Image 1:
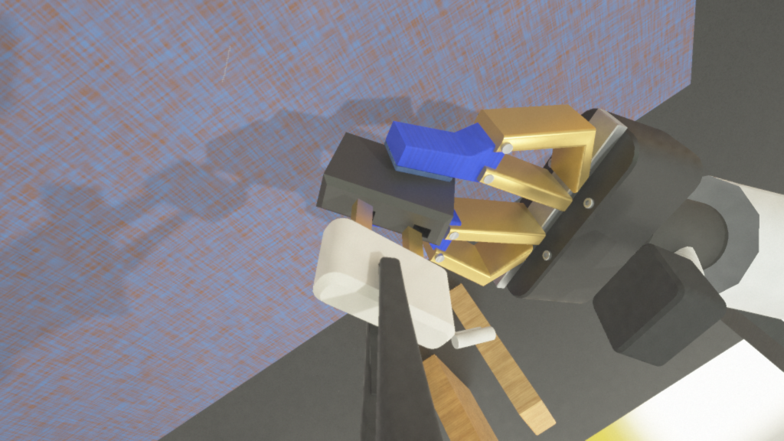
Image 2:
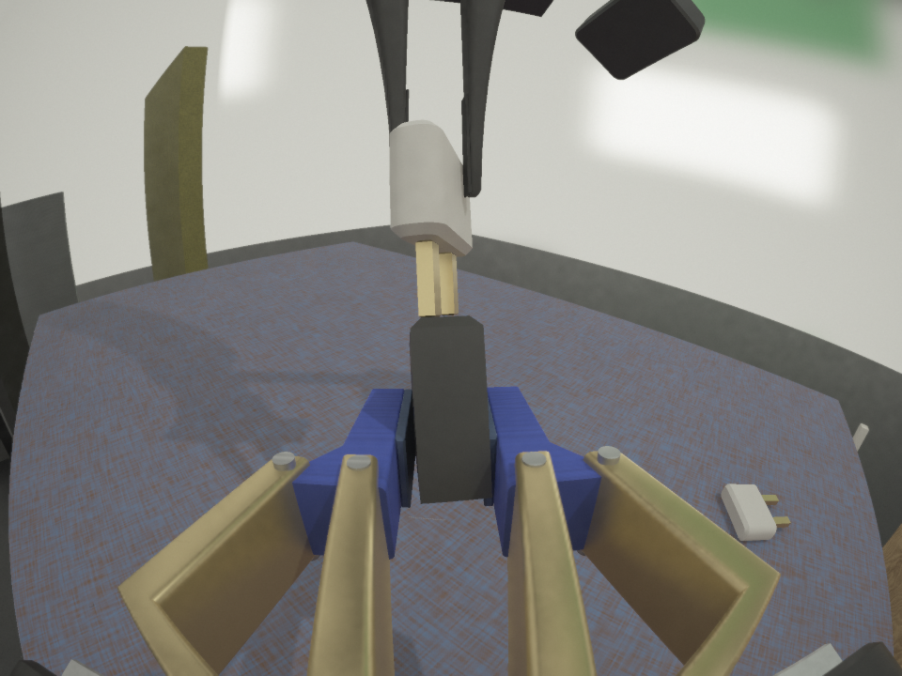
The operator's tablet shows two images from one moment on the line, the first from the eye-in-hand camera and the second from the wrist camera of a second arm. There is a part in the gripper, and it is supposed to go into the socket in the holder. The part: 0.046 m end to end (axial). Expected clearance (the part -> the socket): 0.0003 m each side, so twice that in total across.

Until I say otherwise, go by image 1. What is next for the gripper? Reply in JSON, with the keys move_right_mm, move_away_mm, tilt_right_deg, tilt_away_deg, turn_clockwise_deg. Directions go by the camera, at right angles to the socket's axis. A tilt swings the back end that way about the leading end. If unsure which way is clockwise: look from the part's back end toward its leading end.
{"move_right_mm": 2.3, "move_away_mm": 3.0, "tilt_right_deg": -8, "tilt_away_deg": -1, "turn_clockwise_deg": -19}

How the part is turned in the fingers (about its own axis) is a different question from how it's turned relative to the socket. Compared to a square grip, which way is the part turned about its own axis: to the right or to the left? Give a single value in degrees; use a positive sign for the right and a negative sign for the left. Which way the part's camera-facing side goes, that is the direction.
+23.6
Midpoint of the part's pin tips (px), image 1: [387, 219]
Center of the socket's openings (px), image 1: [393, 222]
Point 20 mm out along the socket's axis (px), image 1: [385, 256]
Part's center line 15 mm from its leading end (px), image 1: [387, 246]
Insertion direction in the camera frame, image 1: [0.14, -0.57, 0.81]
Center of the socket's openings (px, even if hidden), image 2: [431, 326]
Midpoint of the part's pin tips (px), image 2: [441, 316]
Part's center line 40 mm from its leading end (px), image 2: [435, 172]
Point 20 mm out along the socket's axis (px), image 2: [428, 252]
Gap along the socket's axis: 2.9 mm
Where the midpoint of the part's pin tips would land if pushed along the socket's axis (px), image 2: [441, 326]
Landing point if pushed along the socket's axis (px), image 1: [388, 214]
